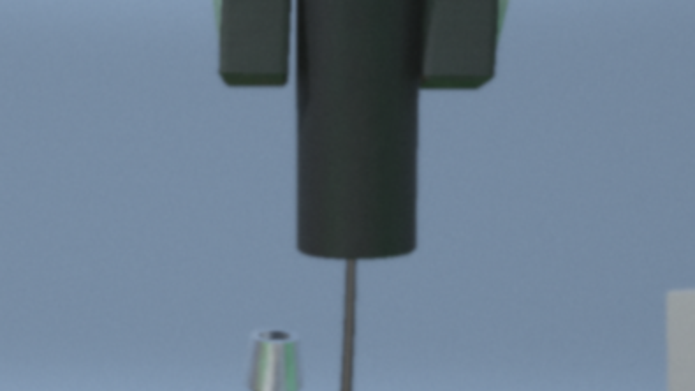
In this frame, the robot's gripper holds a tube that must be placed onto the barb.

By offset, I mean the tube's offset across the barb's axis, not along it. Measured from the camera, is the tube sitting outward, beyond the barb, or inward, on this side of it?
Inward

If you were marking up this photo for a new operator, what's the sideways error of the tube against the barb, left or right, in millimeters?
Right, 9 mm

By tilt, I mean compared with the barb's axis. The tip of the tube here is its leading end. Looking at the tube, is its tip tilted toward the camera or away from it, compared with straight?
toward

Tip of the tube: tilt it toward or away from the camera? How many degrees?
Away, 3°

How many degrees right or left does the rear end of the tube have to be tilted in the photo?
3° right.
